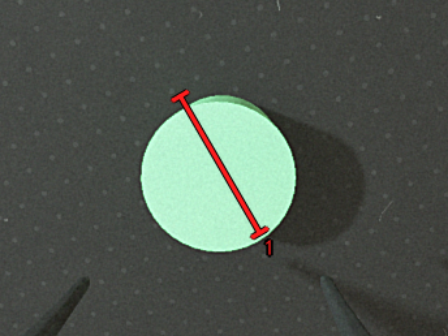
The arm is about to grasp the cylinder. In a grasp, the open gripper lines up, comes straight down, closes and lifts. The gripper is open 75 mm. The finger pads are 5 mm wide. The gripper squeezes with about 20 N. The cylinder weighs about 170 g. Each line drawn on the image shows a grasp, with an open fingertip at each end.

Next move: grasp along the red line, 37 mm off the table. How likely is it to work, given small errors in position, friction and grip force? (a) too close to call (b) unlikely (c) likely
c
